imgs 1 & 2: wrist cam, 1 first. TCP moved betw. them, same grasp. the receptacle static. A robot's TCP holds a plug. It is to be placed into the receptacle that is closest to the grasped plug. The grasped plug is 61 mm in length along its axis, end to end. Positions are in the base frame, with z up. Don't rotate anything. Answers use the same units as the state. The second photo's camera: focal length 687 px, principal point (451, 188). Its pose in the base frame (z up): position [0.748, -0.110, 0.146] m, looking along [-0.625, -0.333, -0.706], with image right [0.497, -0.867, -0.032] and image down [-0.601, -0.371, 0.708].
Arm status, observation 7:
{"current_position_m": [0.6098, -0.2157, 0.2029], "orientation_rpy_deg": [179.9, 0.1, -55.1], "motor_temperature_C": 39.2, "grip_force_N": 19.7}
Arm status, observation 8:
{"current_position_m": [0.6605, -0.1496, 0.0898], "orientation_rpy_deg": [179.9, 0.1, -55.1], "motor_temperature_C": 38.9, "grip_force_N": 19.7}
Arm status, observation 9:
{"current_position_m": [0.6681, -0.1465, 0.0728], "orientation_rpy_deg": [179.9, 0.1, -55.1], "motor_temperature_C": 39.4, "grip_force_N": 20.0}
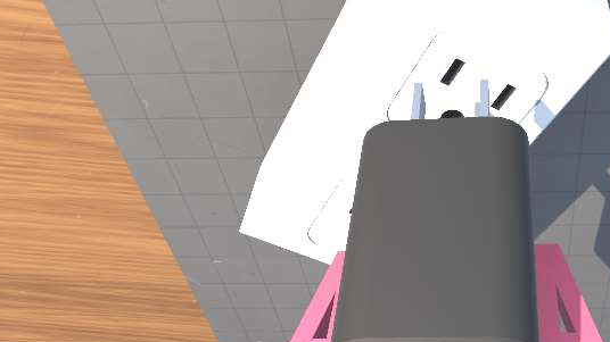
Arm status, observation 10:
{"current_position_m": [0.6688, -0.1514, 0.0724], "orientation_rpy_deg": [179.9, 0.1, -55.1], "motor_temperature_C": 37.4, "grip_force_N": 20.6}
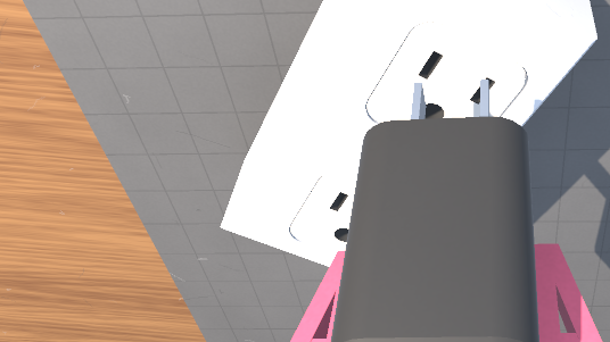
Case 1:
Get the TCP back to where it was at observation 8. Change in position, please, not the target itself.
[-0.0083, 0.0018, 0.0174]
